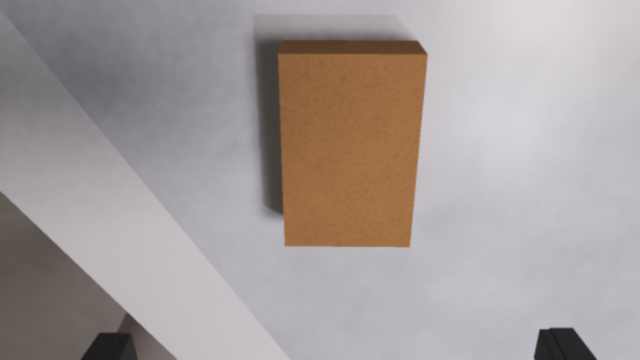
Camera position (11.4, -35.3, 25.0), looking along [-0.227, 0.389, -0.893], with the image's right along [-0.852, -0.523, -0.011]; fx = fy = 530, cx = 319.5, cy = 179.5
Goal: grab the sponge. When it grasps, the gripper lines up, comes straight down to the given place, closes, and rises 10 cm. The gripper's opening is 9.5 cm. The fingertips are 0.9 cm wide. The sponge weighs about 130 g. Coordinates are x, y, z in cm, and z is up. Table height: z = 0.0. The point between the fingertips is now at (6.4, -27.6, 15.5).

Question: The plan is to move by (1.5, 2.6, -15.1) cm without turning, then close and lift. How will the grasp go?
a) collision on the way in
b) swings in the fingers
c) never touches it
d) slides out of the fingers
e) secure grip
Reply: a

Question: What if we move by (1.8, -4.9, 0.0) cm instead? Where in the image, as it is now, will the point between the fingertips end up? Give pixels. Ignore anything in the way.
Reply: (390, 148)

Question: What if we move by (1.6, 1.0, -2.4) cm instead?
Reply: (265, 283)

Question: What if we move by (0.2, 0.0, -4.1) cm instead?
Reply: (326, 244)

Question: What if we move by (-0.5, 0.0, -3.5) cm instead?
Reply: (345, 265)

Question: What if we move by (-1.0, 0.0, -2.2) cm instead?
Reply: (362, 301)

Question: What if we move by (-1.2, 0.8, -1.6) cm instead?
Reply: (352, 338)

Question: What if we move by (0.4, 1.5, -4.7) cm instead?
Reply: (297, 264)

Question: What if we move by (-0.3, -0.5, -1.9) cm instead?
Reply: (354, 287)
